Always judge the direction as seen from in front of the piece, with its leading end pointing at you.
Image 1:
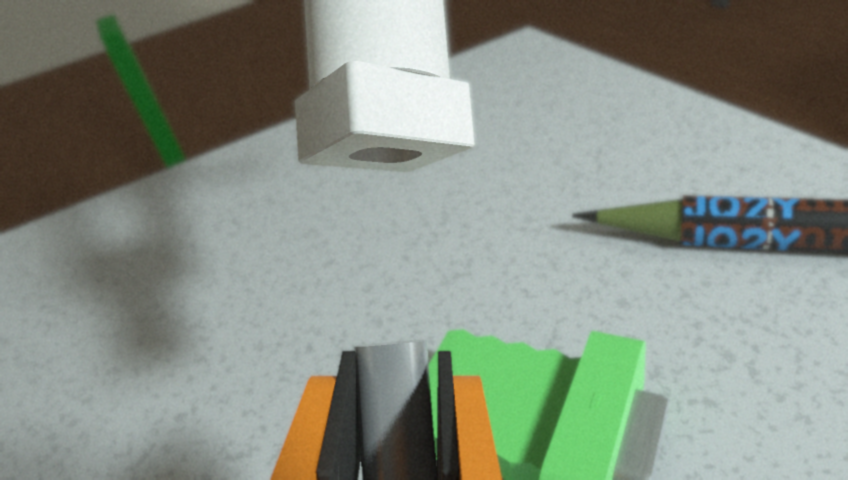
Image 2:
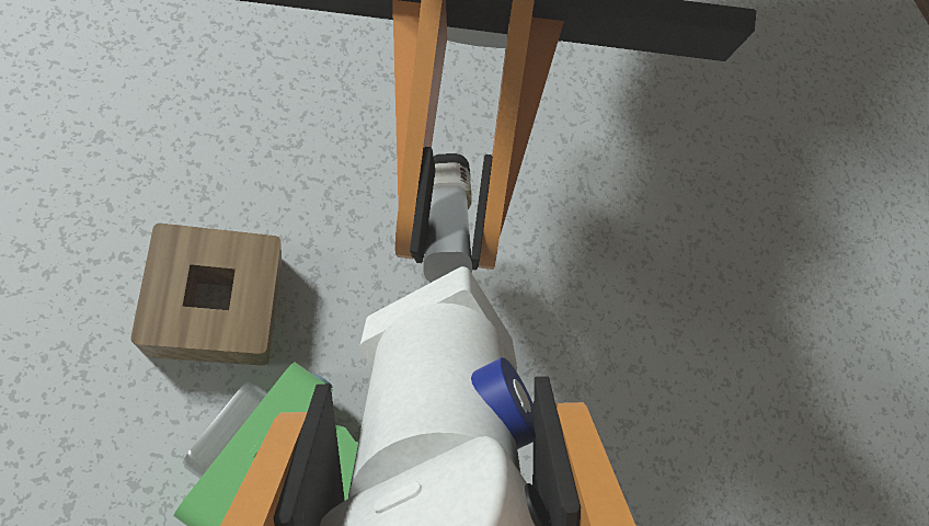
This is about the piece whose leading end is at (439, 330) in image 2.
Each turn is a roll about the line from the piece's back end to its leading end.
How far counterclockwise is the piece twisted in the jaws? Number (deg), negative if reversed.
-28.1
